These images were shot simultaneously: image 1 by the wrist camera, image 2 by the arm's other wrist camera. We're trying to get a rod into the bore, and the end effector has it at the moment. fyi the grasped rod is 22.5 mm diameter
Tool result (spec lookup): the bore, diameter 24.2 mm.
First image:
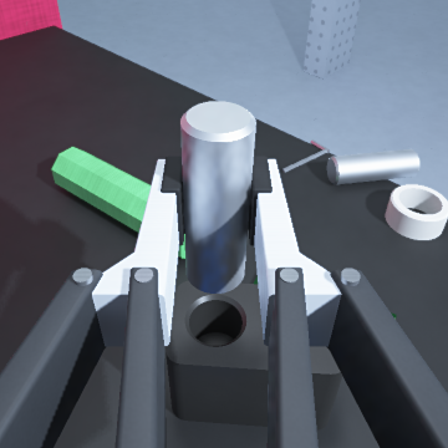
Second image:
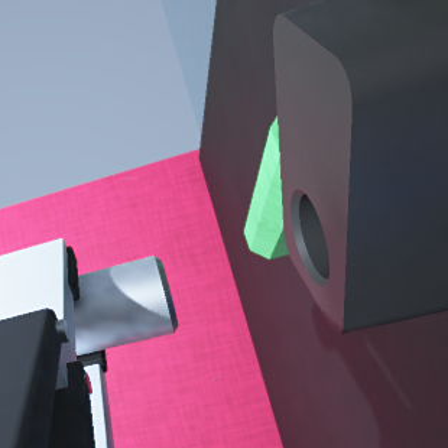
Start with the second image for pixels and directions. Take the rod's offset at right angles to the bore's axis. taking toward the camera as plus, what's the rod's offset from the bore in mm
+6.1 mm
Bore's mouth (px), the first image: x=215, y=319
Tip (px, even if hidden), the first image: x=215, y=273
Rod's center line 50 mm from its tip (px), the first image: x=217, y=167
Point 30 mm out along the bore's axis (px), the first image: x=216, y=274
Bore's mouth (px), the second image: x=308, y=238
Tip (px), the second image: x=169, y=293
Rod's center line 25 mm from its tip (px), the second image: x=83, y=314
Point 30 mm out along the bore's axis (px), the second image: x=199, y=266
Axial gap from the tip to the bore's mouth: 40.1 mm
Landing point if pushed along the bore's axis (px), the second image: x=320, y=255
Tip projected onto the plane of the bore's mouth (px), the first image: x=215, y=334
